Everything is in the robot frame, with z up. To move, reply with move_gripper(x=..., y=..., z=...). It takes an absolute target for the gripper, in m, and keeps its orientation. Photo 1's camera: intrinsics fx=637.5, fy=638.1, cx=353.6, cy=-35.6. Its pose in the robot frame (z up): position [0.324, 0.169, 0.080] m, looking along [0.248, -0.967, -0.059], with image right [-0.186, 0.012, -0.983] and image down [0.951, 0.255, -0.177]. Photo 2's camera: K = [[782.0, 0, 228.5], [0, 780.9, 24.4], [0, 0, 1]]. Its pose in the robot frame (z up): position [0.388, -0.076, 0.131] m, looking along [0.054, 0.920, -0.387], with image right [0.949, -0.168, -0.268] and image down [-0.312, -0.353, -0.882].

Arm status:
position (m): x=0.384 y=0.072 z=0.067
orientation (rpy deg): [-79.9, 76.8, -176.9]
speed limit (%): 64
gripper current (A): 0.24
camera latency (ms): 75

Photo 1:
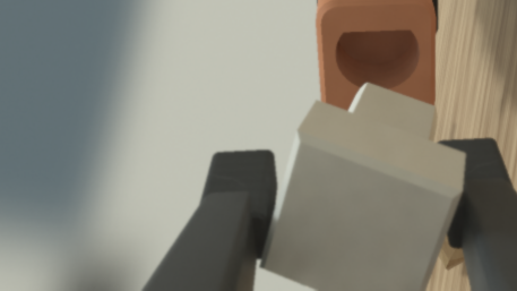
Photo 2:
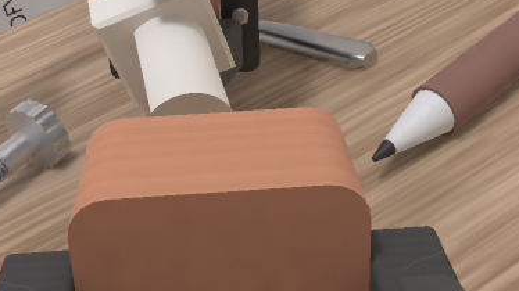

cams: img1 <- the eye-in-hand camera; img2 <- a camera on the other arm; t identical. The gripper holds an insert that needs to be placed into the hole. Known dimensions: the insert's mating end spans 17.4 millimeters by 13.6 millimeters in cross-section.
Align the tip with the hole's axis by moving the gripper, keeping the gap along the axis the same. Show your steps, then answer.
Now at x=0.384 y=0.072 z=0.067
Move by x=0.000 y=0.000 z=0.003
x: 0.384 + 0.000 = 0.384
y: 0.072 + 0.000 = 0.072
z: 0.067 + 0.003 = 0.070
=> move_gripper(x=0.384, y=0.072, z=0.070)

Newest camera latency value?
75 ms
